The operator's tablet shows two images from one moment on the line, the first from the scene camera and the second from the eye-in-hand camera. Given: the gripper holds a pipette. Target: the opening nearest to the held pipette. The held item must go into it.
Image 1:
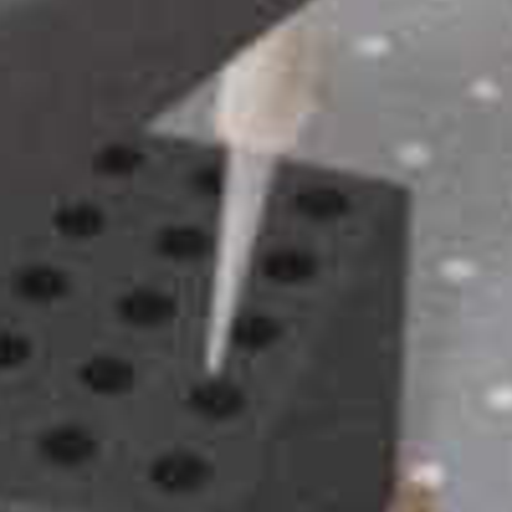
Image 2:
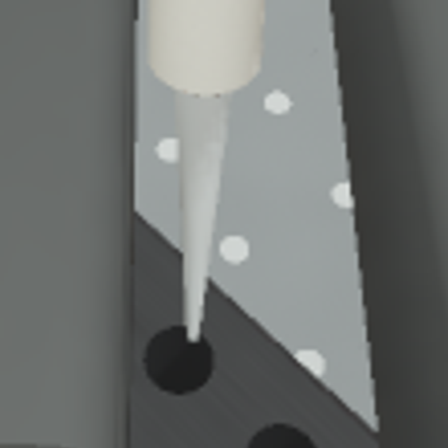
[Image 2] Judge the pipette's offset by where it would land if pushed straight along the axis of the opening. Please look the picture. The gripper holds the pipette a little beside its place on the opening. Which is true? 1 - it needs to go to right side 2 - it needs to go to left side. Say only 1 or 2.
2

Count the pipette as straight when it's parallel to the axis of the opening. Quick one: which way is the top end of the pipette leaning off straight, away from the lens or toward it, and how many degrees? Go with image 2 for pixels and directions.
Away from the lens, 9°

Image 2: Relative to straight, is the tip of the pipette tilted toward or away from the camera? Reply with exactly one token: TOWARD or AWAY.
TOWARD

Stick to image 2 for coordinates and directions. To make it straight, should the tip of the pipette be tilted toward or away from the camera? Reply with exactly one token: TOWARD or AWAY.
AWAY

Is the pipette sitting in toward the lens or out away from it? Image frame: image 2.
in

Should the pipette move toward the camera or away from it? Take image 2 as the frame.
away

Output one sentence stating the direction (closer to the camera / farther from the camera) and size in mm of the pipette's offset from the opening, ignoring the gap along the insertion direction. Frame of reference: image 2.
The pipette is 2 mm closer to the camera.
